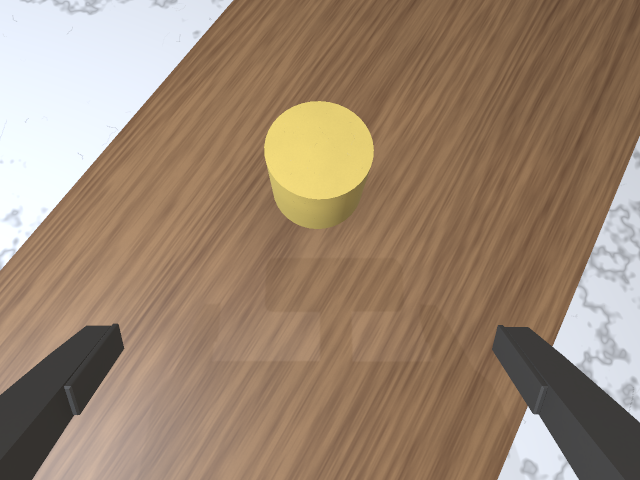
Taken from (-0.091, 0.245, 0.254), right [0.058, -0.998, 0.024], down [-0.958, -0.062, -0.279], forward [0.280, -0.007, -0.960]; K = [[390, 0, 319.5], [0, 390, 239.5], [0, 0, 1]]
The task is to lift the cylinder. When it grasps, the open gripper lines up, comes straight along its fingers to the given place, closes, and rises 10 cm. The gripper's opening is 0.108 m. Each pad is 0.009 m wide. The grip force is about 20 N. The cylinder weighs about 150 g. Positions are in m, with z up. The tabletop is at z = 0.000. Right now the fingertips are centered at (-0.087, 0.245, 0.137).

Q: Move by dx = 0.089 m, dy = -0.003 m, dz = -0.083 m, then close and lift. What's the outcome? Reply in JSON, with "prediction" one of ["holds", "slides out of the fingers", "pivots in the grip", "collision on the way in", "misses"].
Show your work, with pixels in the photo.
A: Open fingertips: (229, 177) and (422, 180)
Their height above the table: 0.054 m
Way in: clear.
The fingers overlap it by 0.003 m from their tips.
They meet a corner or a slope.
That's too steep for friction to hold.
Answer: {"prediction": "slides out of the fingers"}

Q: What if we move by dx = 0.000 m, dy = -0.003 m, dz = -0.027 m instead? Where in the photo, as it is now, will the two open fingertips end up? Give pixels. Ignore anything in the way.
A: (166, 339) and (469, 340)

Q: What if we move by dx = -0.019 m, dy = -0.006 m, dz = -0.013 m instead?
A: (149, 403) and (498, 402)

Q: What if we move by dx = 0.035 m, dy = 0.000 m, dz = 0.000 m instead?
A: (144, 219) and (486, 223)
